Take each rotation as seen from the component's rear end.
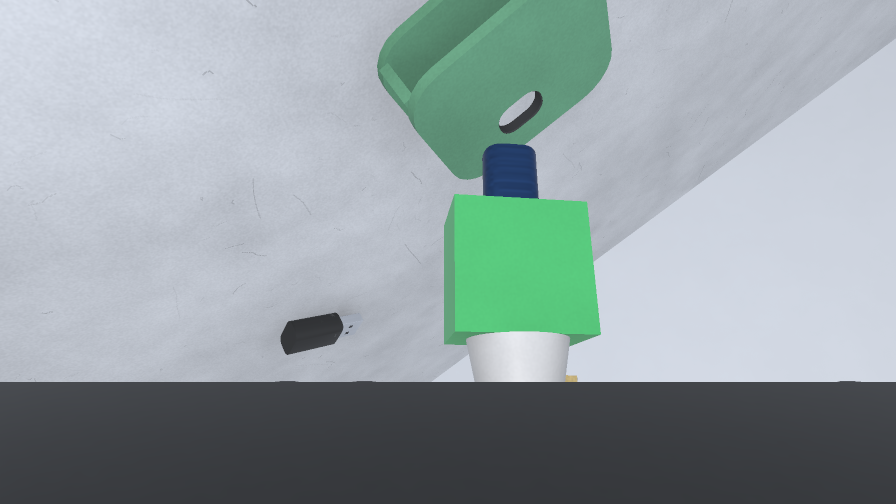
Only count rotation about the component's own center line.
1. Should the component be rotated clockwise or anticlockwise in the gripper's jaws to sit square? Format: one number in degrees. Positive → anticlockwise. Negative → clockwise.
7
